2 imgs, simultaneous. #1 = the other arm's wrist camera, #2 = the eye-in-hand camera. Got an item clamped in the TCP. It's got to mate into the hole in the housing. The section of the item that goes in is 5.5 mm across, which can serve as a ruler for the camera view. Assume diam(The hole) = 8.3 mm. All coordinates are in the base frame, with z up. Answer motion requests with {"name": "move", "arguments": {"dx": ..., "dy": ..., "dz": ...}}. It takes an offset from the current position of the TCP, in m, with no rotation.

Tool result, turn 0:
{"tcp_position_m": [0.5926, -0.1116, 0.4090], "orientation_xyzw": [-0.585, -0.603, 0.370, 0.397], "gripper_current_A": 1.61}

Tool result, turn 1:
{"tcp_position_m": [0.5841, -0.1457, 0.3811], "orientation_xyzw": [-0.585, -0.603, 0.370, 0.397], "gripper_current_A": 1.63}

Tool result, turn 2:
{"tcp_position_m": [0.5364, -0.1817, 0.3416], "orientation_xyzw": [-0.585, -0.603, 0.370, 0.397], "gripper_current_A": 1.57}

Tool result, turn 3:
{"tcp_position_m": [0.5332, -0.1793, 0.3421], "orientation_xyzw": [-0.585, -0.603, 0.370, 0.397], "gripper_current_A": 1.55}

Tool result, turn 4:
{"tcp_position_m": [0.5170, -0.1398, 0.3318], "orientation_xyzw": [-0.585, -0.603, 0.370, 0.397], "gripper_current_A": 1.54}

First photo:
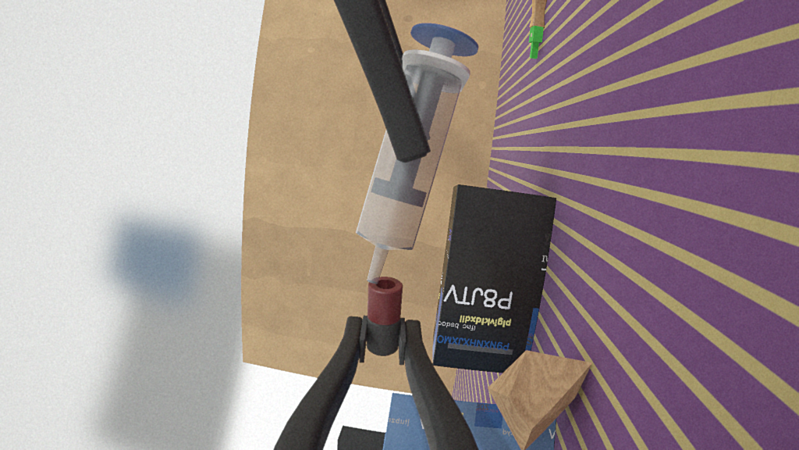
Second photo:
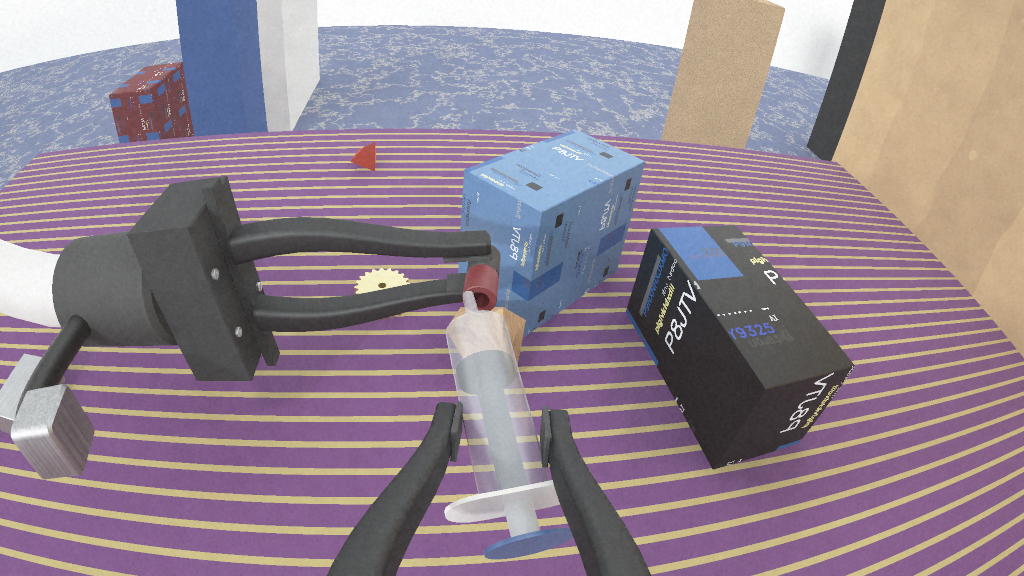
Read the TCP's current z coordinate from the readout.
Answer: 0.3318

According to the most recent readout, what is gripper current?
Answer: 1.54 A
